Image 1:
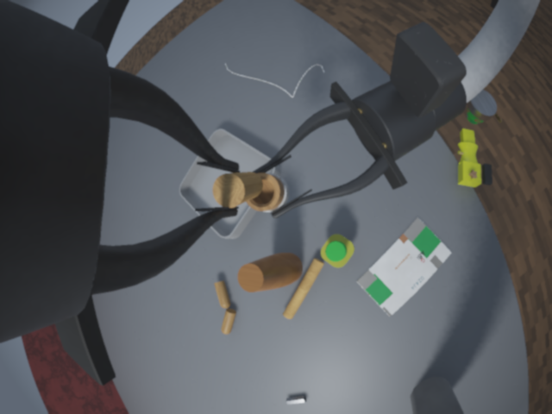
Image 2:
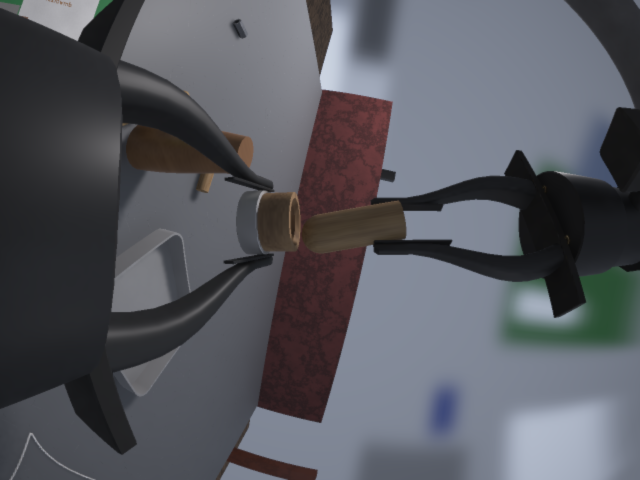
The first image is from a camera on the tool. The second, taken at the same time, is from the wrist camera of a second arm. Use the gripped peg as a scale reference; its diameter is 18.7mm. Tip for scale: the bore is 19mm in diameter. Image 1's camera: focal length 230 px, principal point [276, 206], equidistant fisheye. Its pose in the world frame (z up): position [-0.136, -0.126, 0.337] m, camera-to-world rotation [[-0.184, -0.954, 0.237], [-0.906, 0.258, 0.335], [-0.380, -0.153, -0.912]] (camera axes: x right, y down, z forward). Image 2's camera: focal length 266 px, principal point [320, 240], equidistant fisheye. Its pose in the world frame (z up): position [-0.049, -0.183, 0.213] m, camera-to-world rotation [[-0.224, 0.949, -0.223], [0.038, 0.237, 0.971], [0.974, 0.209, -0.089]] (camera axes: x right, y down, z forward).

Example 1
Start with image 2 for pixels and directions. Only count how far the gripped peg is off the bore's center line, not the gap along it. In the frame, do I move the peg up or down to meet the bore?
up

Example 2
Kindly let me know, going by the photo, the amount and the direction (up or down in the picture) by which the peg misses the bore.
Down, 7.4 mm

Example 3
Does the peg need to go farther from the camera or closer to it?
Closer to the camera, by 1.3 mm.

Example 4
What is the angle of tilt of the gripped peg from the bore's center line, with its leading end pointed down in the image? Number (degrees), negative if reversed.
+9

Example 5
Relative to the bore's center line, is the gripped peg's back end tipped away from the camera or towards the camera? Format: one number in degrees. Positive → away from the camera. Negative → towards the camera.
0
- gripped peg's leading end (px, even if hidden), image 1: [253, 184]
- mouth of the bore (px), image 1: [261, 191]
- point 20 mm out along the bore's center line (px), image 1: [250, 191]
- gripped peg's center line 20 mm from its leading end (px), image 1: [244, 186]
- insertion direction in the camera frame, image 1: [0.28, -0.03, 0.96]
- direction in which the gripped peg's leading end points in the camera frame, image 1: [0.19, -0.17, 0.97]
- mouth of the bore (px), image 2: [295, 221]
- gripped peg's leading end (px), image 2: [302, 237]
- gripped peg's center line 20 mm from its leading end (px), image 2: [343, 229]
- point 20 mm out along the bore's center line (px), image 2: [337, 221]
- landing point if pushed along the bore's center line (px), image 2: [296, 237]
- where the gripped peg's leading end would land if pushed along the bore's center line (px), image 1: [254, 184]

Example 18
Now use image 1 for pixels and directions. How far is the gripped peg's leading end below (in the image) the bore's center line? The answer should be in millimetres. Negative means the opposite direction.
-4.9

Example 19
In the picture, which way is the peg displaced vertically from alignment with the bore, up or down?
Up
